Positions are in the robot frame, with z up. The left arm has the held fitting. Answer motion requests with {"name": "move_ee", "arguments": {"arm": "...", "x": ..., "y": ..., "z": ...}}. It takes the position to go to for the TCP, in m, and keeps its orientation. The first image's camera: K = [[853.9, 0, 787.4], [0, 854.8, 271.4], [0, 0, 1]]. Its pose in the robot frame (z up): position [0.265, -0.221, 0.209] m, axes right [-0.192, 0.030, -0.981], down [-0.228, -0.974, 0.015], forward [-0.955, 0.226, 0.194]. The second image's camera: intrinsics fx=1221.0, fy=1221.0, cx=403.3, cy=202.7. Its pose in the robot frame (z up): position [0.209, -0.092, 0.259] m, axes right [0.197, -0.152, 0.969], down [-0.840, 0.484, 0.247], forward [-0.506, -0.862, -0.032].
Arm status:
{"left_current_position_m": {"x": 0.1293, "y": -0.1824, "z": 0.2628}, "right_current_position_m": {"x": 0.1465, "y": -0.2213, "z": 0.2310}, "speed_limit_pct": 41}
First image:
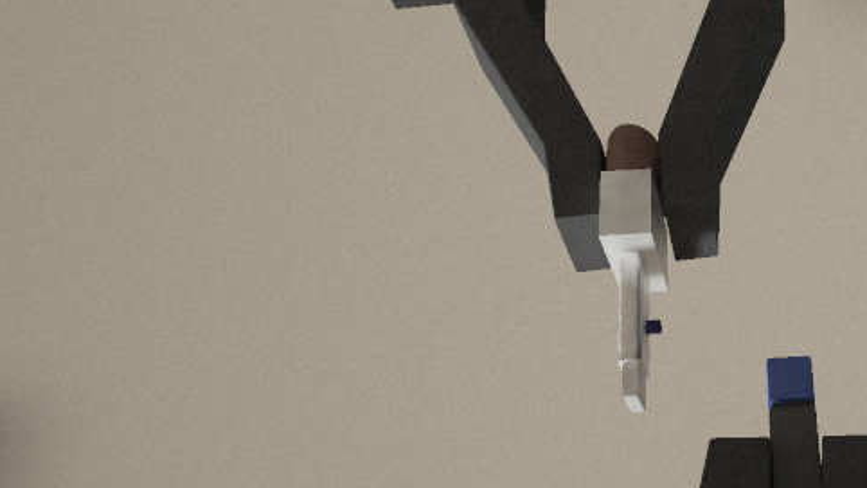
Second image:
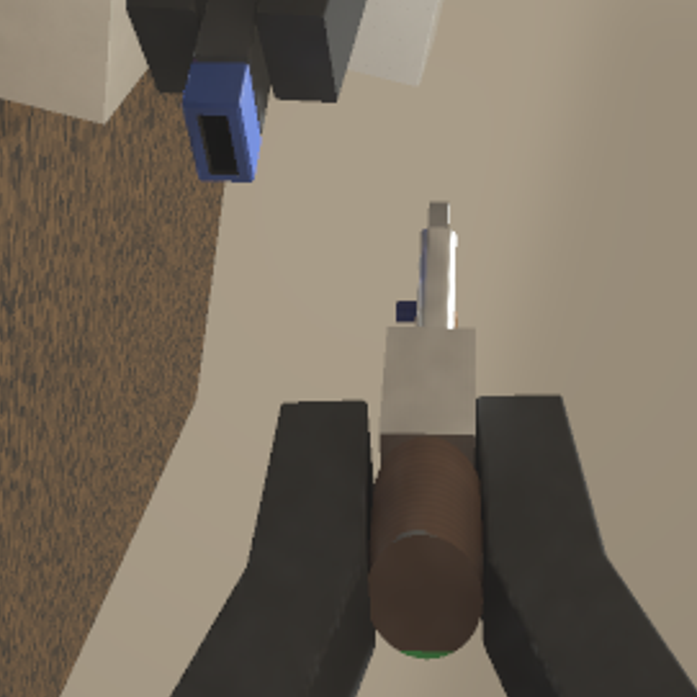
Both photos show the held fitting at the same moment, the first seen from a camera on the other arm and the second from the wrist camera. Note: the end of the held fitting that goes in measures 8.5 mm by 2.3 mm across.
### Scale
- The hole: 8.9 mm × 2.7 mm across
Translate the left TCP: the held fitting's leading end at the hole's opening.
{"name": "move_ee", "arguments": {"arm": "left", "x": 0.1349, "y": -0.1783, "z": 0.2371}}

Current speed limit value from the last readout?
41%

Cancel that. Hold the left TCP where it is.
{"name": "move_ee", "arguments": {"arm": "left", "x": 0.1293, "y": -0.1824, "z": 0.2628}}
